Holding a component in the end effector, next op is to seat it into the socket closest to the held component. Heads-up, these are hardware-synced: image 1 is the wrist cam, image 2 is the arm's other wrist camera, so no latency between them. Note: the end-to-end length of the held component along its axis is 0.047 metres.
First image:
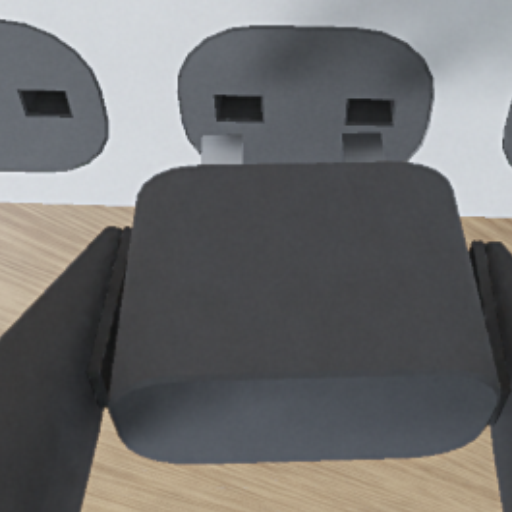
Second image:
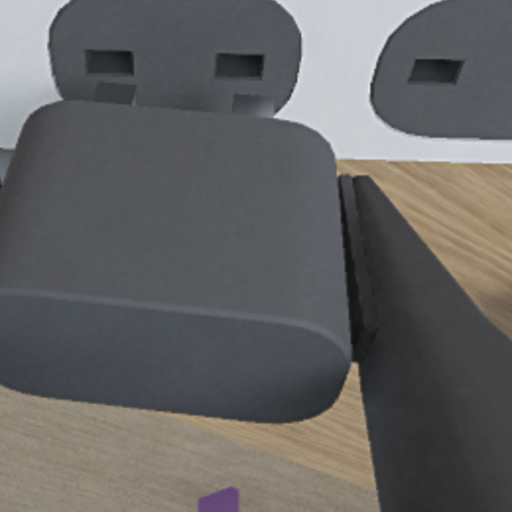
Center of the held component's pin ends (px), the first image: (291, 140)
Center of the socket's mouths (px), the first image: (305, 110)
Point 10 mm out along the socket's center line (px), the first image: (303, 152)
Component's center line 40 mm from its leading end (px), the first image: (302, 370)
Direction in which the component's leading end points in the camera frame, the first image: [-0.04, -0.74, 0.67]
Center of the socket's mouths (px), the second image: (173, 65)
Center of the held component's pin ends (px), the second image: (184, 96)
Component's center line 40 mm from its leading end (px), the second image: (157, 312)
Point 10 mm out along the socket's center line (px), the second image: (172, 107)
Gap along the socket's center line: 7 mm
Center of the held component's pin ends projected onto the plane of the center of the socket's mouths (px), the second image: (185, 65)
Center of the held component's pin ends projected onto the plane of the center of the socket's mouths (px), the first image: (293, 110)

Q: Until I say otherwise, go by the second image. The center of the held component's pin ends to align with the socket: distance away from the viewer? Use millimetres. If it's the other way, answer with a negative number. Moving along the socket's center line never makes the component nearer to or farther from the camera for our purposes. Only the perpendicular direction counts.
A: 0

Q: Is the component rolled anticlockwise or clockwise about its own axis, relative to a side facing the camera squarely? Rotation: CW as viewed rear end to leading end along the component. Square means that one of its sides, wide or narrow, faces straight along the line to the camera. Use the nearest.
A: Anticlockwise

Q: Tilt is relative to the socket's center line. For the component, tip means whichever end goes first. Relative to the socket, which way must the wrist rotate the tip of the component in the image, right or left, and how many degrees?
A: Left, 4 degrees

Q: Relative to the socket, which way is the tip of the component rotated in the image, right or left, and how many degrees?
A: Right, 4 degrees

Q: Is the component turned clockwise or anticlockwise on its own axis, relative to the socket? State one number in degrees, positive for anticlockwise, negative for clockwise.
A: -1

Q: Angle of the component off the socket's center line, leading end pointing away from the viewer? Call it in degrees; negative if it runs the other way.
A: +3

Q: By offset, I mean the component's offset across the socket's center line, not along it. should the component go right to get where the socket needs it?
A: no

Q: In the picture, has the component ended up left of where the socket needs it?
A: No
